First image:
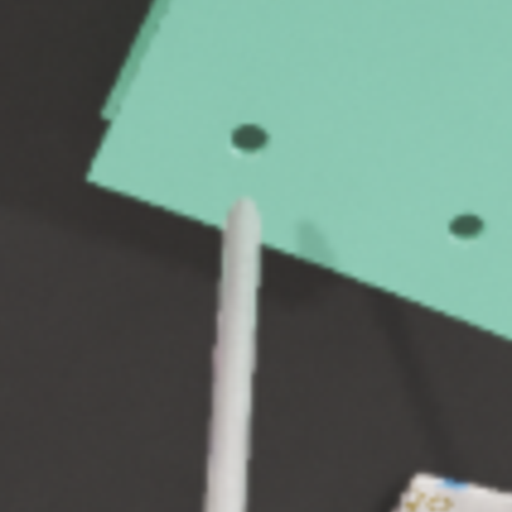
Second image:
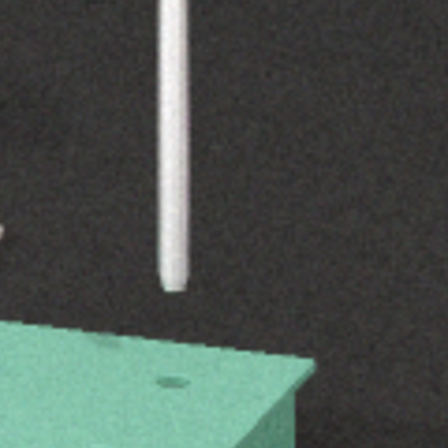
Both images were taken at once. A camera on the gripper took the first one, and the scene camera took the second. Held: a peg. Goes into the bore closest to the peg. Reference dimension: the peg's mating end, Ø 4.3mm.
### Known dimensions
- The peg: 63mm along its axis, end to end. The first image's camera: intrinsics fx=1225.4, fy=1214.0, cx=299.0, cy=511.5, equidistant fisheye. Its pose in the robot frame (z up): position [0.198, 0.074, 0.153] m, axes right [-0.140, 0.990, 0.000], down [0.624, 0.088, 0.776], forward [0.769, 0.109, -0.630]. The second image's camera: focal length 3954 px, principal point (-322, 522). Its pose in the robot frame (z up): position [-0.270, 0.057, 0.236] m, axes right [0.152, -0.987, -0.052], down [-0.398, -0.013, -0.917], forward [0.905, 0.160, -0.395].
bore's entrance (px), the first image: (249, 141)
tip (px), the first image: (244, 204)
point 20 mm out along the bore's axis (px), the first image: (243, 233)
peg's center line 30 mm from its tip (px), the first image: (229, 431)
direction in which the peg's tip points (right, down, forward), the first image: [0.04, -0.96, 0.29]
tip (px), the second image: (174, 291)
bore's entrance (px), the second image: (173, 379)
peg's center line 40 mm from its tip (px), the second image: (173, 22)
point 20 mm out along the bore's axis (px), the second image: (173, 254)
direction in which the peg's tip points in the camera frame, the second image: [0.01, 1.00, 0.02]
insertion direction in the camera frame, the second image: [0.05, 0.92, 0.39]
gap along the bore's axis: 14.1 mm
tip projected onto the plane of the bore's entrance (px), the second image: (174, 379)
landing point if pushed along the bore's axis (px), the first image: (247, 141)

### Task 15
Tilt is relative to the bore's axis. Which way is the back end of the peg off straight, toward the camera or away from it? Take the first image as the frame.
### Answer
Away from the camera, by 22°.

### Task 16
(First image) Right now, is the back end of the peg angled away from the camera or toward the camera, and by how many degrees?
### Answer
Away from the camera, 22 degrees
